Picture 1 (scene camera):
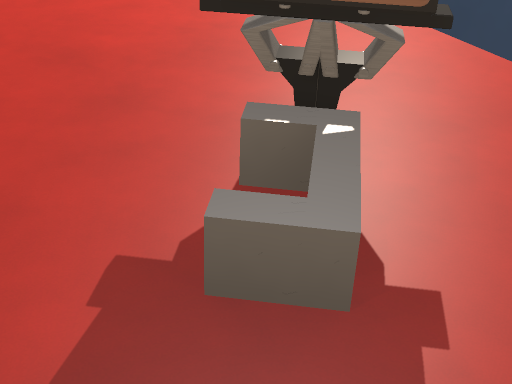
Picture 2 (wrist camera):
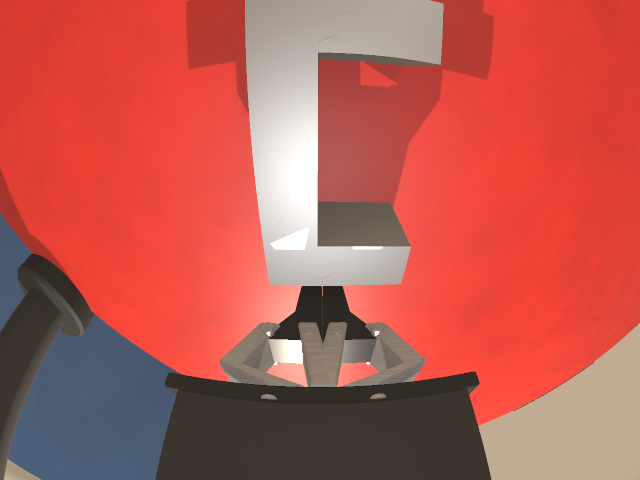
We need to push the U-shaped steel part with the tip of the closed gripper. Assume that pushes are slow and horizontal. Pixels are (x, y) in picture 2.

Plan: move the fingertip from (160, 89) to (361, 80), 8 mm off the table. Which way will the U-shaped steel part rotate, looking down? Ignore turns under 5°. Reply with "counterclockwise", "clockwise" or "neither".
clockwise
